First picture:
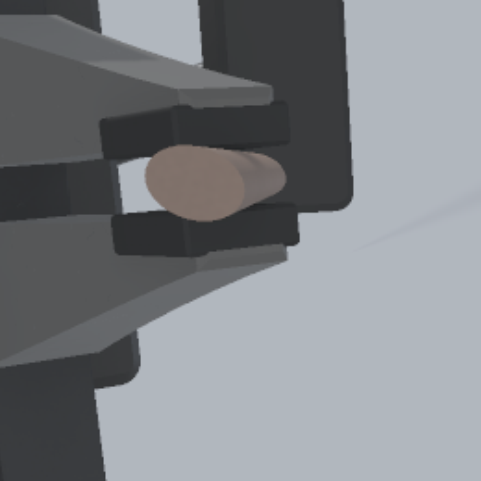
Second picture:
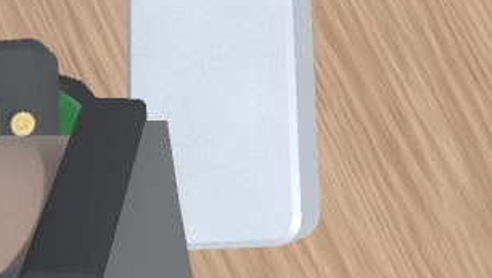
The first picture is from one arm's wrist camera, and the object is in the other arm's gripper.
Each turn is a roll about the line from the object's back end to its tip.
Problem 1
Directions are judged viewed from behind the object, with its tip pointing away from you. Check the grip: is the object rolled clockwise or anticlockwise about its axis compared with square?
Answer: Anticlockwise

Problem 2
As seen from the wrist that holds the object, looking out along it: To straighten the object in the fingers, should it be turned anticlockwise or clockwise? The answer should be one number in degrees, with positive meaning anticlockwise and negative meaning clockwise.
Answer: -20

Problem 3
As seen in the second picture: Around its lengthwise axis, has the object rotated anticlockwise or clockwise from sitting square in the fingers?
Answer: Anticlockwise

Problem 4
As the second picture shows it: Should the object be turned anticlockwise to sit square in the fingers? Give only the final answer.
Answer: No
